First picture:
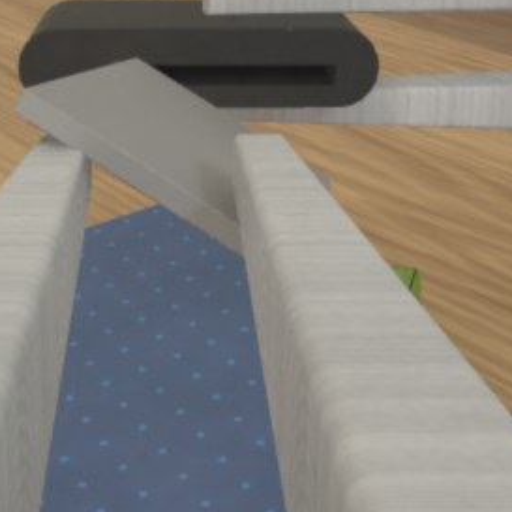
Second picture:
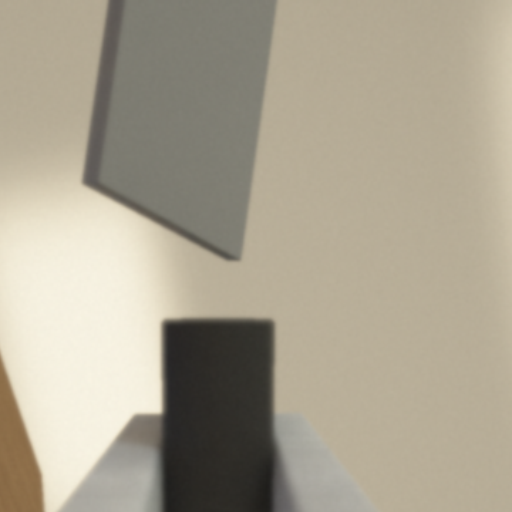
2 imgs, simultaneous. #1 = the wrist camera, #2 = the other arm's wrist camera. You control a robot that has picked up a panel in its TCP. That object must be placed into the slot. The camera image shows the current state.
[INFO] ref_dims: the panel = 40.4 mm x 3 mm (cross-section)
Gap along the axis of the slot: 14.5 mm
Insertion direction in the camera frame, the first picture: [0.00, -0.25, 0.97]
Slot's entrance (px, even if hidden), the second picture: [209, 321]
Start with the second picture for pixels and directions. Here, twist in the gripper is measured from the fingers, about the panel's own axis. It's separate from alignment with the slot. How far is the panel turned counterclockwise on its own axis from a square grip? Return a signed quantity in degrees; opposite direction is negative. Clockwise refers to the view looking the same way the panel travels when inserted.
-31
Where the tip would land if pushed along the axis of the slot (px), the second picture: [171, 321]
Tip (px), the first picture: [228, 125]
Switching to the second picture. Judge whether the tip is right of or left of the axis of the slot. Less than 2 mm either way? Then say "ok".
Left
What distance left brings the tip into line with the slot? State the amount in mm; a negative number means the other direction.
-6.1
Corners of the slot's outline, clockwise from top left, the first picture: [115, 64], [336, 64], [335, 85], [115, 86]
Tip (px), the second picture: [170, 227]
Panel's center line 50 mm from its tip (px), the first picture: [198, 161]
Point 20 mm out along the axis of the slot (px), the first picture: [231, 98]
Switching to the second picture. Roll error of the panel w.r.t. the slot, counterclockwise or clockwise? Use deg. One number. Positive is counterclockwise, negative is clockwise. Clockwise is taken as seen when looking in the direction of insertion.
-31
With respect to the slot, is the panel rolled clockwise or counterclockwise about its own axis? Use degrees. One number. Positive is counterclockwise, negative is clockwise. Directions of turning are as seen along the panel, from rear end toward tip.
-31
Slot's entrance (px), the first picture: [225, 75]
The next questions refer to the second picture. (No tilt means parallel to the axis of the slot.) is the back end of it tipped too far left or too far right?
right
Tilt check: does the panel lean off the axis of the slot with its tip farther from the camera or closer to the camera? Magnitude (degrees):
Closer, 8°
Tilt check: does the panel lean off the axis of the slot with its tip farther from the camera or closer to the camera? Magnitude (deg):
Closer, 8°
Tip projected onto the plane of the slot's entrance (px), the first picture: [224, 106]
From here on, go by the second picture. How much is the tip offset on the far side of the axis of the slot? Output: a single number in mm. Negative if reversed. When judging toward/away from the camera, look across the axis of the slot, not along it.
+0.3
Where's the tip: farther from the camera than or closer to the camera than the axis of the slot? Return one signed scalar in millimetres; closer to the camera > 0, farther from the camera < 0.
-0.3
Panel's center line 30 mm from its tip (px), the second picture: [197, 39]
